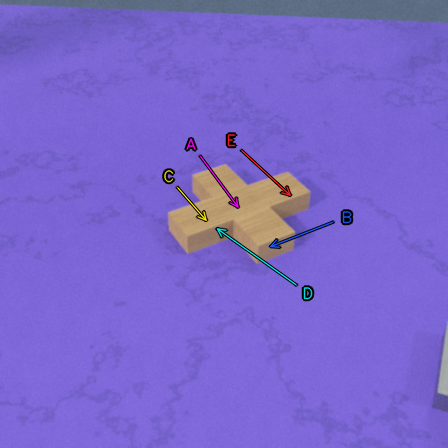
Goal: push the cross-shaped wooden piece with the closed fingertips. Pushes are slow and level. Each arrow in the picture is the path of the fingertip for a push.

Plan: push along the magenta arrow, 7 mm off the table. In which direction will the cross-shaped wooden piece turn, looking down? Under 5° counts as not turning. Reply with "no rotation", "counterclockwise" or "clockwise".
no rotation

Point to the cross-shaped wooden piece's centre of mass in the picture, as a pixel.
(240, 210)
